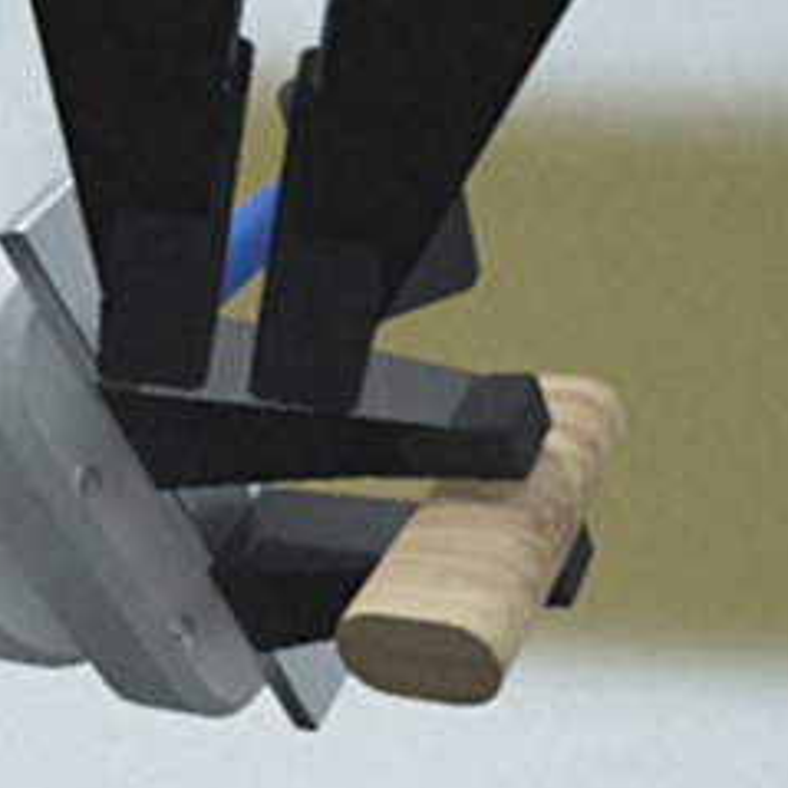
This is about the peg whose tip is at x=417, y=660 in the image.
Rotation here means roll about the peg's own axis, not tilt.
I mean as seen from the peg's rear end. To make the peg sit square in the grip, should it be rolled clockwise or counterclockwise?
Clockwise
